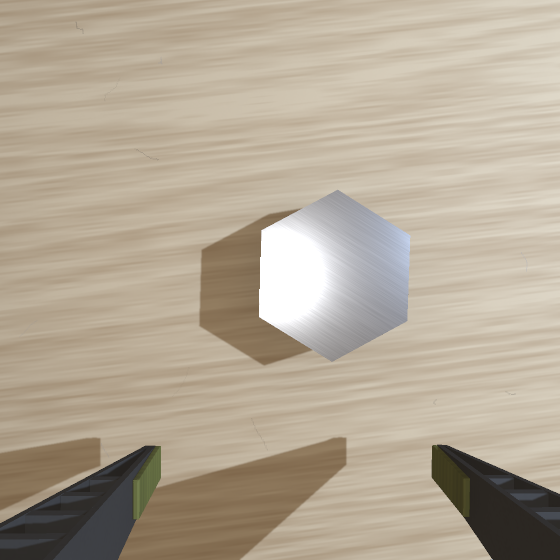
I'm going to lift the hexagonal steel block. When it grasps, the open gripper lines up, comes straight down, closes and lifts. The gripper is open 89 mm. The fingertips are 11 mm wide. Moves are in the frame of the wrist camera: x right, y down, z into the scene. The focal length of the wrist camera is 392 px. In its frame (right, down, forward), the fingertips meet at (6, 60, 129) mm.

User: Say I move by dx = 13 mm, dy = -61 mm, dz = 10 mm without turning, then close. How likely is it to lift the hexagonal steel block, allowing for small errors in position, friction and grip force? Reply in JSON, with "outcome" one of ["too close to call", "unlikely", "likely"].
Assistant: {"outcome": "likely"}

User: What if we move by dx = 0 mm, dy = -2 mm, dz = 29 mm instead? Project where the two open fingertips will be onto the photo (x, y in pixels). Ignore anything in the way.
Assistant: (183, 423) and (403, 423)

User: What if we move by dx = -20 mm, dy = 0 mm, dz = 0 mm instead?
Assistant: (99, 462) and (370, 461)
